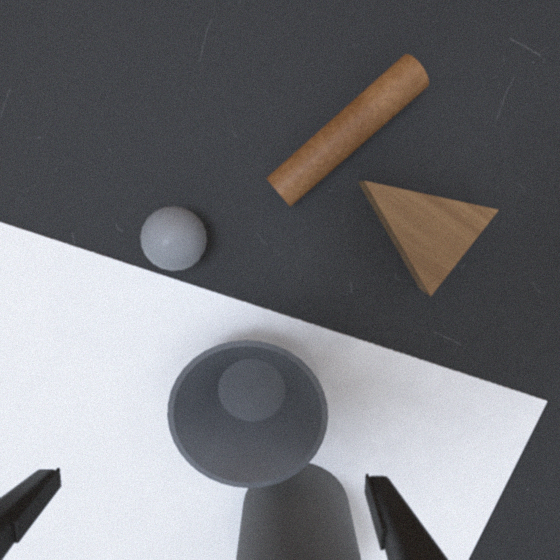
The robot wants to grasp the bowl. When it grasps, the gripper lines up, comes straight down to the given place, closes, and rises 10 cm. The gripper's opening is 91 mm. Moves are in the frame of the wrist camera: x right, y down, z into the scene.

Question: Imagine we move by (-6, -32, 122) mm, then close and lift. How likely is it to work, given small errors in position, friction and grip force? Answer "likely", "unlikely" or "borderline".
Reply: unlikely

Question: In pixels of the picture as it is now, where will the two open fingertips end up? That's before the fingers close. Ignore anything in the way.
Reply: (158, 325) and (312, 328)

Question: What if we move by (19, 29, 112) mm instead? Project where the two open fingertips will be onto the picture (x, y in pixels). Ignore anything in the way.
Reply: (197, 435) and (358, 438)

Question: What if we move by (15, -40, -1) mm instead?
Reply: (110, 343) and (415, 348)

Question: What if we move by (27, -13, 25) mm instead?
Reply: (171, 409) and (426, 414)
